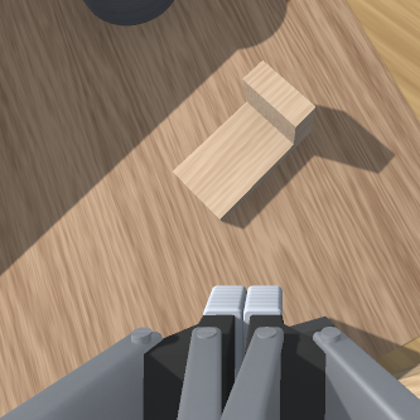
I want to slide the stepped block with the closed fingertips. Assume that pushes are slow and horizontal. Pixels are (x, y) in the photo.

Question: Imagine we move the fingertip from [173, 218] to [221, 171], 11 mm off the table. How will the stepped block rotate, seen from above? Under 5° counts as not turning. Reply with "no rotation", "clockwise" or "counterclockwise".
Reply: no rotation
